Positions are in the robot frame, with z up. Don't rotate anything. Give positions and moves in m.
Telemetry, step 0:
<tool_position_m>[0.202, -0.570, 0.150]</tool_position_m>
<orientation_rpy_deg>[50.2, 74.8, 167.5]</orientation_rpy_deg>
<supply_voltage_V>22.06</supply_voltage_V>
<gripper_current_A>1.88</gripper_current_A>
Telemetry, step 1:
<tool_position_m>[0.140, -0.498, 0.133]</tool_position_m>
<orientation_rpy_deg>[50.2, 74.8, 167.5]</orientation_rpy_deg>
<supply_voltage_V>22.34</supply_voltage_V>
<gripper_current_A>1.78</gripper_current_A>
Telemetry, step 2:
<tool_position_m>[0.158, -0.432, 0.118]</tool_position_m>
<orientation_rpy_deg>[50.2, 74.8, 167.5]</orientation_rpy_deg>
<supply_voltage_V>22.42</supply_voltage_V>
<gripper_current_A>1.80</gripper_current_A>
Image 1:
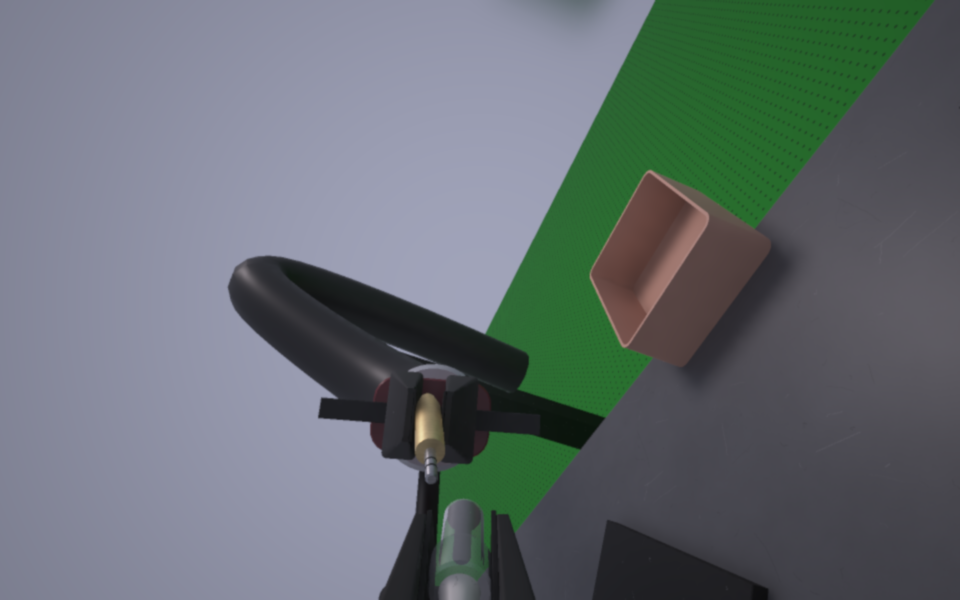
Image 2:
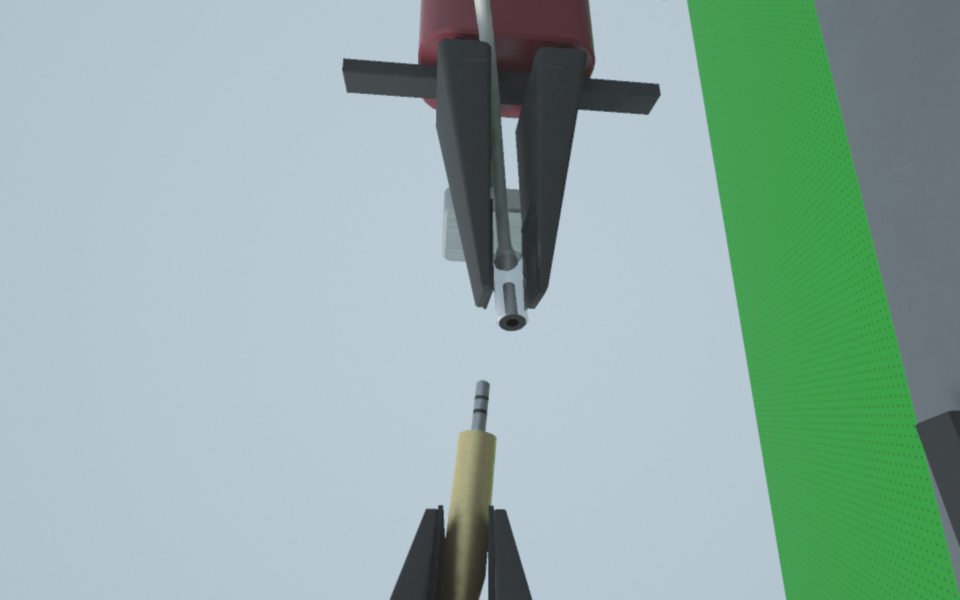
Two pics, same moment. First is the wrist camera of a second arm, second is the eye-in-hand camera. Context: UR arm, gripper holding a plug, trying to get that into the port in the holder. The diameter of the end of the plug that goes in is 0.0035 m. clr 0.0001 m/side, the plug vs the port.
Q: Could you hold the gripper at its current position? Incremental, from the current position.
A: [0.000, 0.000, 0.000]

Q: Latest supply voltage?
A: 22.42 V
